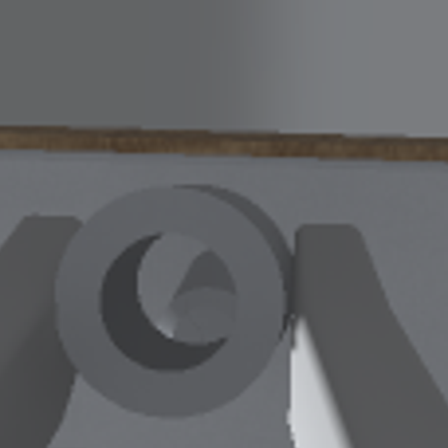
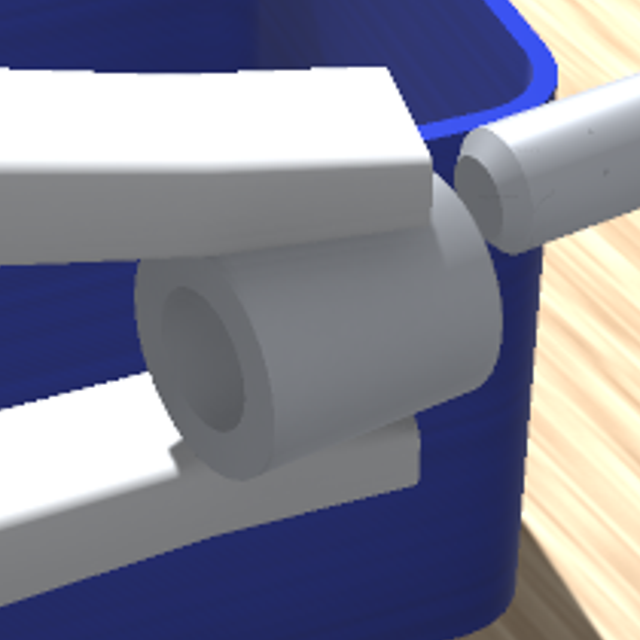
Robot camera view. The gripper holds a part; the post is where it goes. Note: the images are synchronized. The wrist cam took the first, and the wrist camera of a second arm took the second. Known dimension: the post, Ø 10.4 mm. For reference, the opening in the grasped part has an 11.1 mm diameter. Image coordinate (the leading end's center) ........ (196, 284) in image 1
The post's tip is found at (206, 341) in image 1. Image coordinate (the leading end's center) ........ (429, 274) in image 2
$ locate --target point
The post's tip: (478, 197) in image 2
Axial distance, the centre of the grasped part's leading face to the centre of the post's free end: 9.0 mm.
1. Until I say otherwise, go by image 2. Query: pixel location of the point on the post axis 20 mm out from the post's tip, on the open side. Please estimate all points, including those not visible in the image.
(258, 276)

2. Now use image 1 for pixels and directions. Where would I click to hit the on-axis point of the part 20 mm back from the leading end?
(169, 302)

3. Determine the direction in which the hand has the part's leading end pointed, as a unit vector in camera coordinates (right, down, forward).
[0.00, -0.01, 1.00]

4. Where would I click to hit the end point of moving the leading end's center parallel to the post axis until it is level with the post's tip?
(202, 272)

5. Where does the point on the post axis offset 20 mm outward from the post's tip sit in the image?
(193, 381)

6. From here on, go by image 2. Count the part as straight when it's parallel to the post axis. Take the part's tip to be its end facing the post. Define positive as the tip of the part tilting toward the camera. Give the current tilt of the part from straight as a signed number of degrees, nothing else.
-4

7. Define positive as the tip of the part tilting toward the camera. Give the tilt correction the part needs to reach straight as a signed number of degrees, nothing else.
4

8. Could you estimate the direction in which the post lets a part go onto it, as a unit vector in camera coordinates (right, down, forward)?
[0.85, -0.34, 0.40]

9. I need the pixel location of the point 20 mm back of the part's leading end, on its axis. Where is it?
(208, 357)

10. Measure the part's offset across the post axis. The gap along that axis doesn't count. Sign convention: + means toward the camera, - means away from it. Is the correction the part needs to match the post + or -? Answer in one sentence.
The correction is -.

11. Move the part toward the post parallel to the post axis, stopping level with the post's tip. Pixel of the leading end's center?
(528, 238)

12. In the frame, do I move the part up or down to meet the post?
up

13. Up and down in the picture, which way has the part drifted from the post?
Down

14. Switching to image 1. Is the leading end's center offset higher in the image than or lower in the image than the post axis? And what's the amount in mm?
Higher, 7.0 mm

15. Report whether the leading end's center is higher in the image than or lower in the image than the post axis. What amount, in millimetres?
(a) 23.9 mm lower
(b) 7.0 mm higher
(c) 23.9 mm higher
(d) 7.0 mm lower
b
